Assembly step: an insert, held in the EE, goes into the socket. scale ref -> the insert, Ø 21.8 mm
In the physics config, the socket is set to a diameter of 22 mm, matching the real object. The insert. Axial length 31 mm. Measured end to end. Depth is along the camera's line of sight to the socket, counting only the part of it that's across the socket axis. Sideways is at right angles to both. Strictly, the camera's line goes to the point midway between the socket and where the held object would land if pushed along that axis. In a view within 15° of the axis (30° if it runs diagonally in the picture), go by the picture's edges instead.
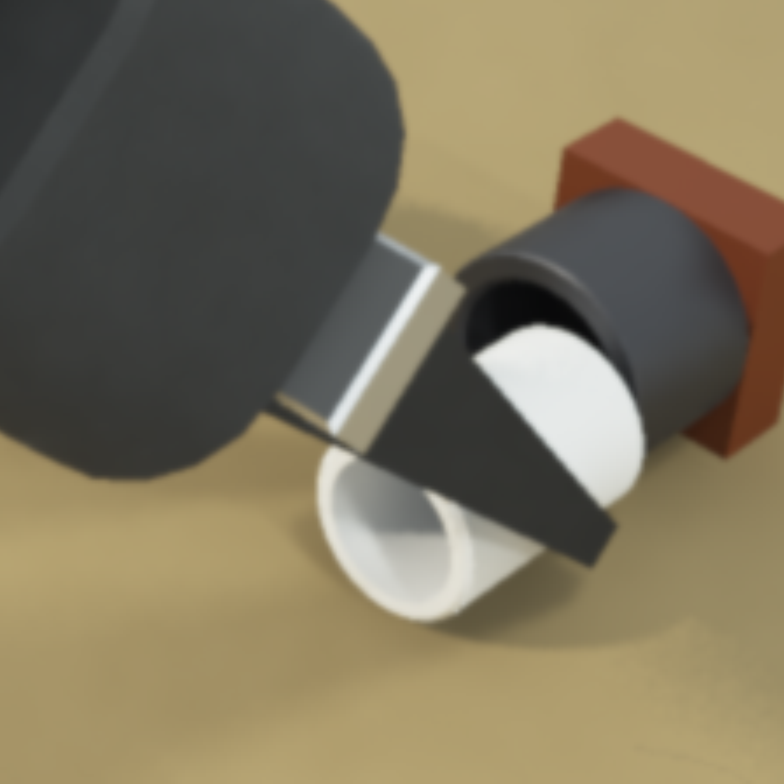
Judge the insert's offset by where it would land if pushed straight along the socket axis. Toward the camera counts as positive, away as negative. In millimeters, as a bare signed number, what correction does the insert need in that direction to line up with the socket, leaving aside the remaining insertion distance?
-1.3

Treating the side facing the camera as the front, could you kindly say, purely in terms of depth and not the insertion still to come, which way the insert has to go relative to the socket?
Toward the back

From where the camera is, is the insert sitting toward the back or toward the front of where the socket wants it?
front

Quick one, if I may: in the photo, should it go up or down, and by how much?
Up, 5.9 mm

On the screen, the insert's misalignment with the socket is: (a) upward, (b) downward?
(b) downward
